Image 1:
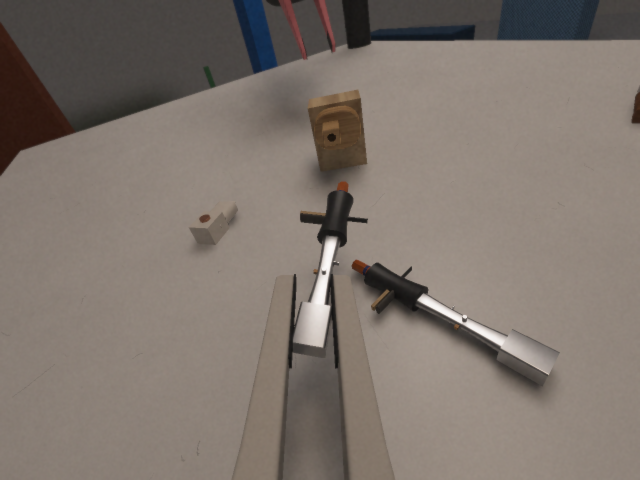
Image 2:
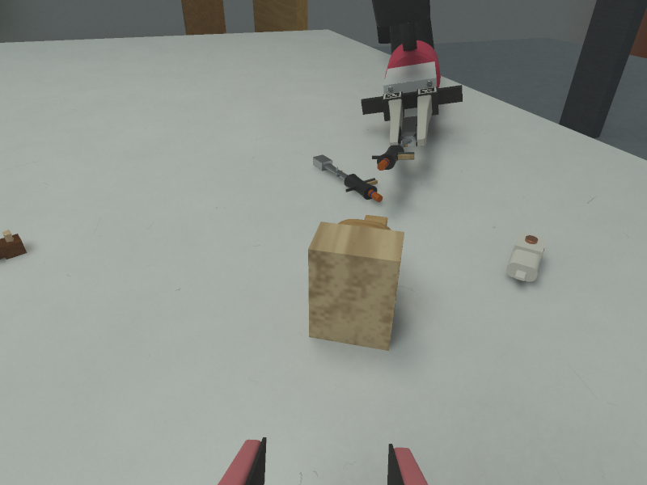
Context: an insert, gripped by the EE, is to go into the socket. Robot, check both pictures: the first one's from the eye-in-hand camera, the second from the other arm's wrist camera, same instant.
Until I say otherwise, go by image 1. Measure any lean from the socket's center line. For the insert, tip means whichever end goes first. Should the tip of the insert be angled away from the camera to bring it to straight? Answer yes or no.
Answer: yes

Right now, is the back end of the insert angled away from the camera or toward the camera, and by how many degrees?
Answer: Away from the camera, 6 degrees

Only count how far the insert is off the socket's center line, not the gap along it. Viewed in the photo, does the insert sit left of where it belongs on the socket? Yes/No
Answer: No

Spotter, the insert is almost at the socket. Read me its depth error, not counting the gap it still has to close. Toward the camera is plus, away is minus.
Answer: +2.7 mm

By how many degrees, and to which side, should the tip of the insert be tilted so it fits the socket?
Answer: 10° to the left

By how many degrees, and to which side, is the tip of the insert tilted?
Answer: 10° to the right

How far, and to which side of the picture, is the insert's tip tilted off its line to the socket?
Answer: 10° to the right
